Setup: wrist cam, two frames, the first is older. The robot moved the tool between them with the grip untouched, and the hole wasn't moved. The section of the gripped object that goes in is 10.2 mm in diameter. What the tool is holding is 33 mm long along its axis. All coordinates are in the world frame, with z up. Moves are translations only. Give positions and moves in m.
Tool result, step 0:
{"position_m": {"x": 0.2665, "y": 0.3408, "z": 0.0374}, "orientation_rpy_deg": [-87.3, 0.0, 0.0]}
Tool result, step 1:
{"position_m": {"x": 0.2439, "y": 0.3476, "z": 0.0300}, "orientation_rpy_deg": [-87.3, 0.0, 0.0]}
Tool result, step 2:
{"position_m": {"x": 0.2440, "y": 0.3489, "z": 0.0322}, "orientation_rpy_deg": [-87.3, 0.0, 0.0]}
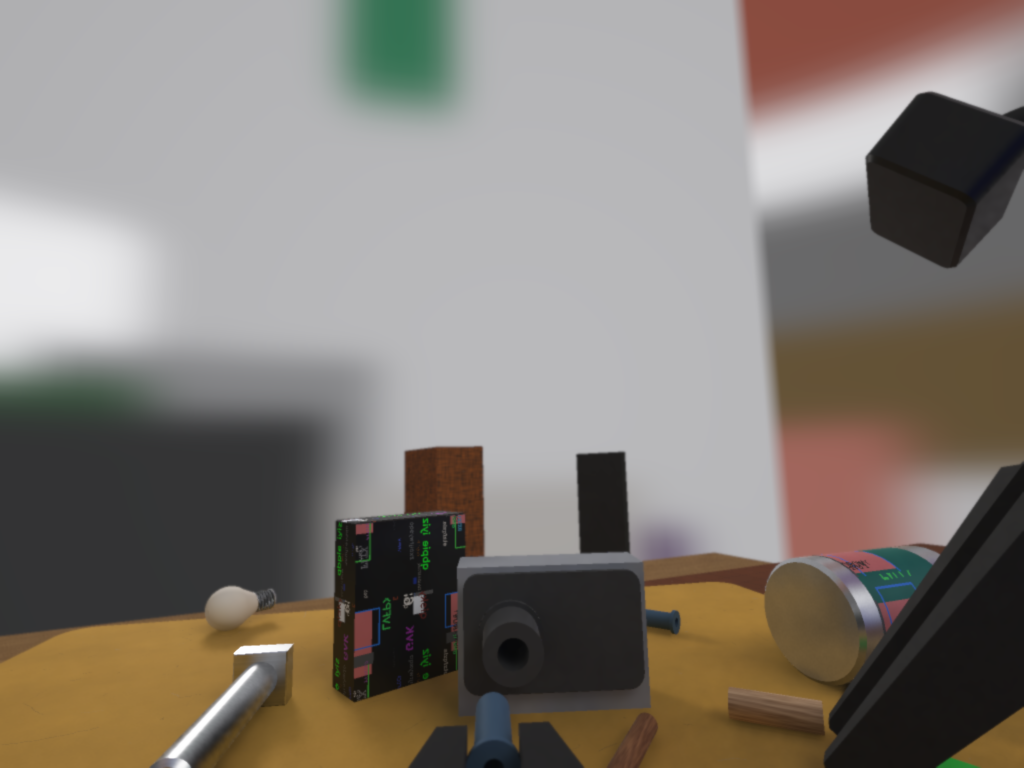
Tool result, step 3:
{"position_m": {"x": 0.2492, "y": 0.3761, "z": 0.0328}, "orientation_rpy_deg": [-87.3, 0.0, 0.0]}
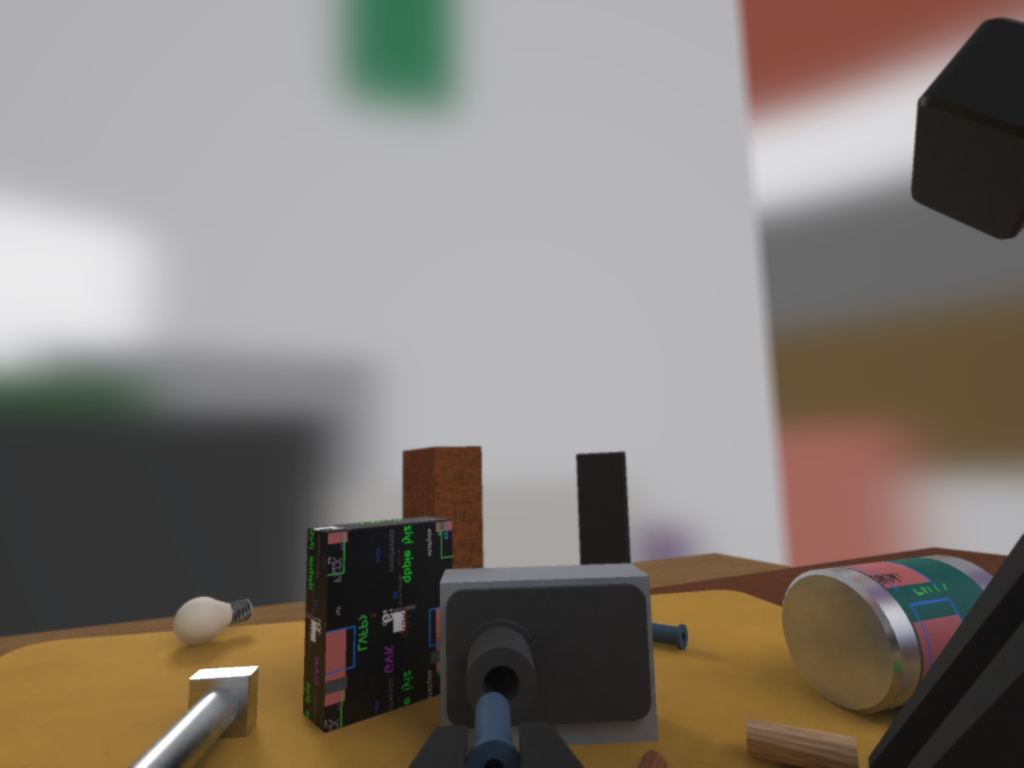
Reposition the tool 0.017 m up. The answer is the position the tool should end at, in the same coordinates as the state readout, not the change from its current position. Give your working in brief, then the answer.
Now at {"x": 0.2492, "y": 0.3761, "z": 0.0328}
Move by {"x": 0.0000, "y": 0.0000, "z": 0.0170}
x: 0.2492 + 0.0000 = 0.2492
y: 0.3761 + 0.0000 = 0.3761
z: 0.0328 + 0.0170 = 0.0498
=> {"x": 0.2492, "y": 0.3761, "z": 0.0498}
